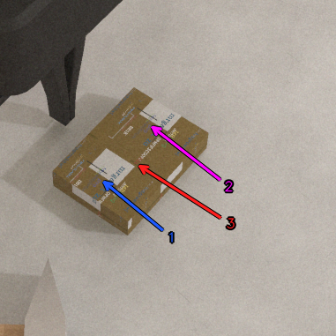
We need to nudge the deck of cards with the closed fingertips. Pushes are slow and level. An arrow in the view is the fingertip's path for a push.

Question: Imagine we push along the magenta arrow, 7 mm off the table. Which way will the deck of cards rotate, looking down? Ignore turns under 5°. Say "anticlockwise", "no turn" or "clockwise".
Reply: anticlockwise
